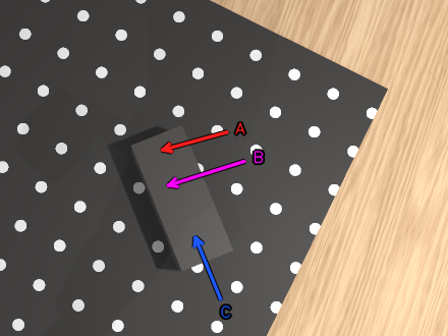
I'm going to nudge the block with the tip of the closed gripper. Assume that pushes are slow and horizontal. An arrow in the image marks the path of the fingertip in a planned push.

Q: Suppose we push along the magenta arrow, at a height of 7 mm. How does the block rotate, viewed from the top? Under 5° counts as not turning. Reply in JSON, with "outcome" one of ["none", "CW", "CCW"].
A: {"outcome": "CCW"}
